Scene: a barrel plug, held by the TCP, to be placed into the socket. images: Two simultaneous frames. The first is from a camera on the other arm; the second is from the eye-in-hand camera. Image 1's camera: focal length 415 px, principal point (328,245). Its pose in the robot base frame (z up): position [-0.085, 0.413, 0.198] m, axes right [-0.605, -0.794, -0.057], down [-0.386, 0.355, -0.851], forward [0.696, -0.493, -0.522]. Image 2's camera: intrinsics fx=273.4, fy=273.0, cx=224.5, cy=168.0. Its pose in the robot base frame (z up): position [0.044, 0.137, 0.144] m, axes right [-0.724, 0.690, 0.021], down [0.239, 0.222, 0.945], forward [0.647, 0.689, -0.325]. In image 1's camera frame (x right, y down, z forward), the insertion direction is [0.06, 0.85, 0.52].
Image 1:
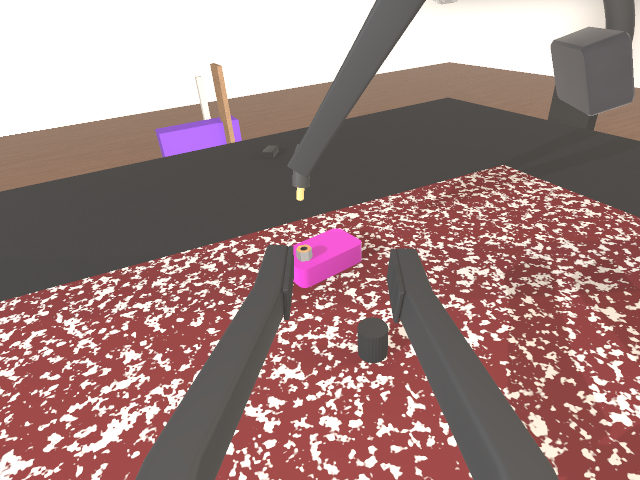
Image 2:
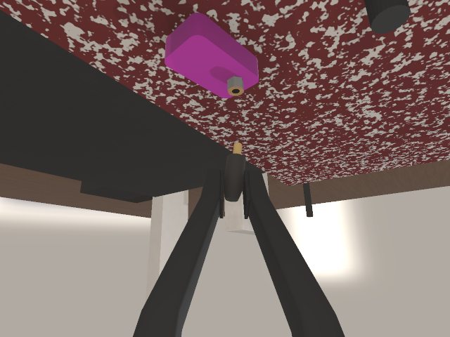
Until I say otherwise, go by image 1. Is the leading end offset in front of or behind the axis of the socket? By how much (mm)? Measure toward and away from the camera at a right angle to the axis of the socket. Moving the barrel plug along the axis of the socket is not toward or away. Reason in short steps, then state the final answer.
Image 1: leading end at (299,199), socket at (303,248)
Image 2: leading end at (238,143), socket at (235,91)
Let g be the gap along the axis, d the offset away from image 1's camera, and s the offset to the right in image 1
s ≈ 0.9 mm
In image 1 it looks 36.0 mm out along the axis: 0.85 g + 0.52 d = 36.0
In image 2 it looks 0.2 mm across the axis (right is positive): -0.99 d - 0.15 s = 0.2
Solving: g = 42.6 mm, d = -0.3 mm
Answer: In front, 0.3 mm
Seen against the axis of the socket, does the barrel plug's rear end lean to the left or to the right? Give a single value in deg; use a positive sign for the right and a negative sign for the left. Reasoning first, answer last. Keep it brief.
Leading end at (299,199)
10 mm back along its center line: (300,186)
If it were straight, that would be at (298,187)
The difference has a component of 2.1 px to the right
At about 1.38 px/mm, that's 2.1 / 1.38 = 1.5 mm
Its rear end leans asin(1.5 / 10) = 9° that way, so its leading end points to the left
Answer: 9
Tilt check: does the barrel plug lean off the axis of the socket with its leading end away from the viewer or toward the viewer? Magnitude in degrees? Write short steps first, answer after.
Leading end at (299,199)
10 mm back along its center line: (300,186)
If it were straight, that would be at (298,187)
The difference has a component of 0.6 px away from the viewer
At about 0.55 px/mm, that's 0.6 / 0.55 = 1.1 mm
Its rear end leans asin(1.1 / 10) = 6° that way, so its leading end points toward the viewer
Answer: Toward, 6 deg
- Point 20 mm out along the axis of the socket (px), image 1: (301,226)
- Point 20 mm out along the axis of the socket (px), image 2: (236,115)
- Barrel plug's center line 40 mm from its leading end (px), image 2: (231,199)
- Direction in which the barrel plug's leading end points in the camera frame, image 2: [0.12, -0.89, 0.44]
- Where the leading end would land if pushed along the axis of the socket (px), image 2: (235,90)
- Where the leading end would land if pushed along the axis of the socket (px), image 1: (304,248)
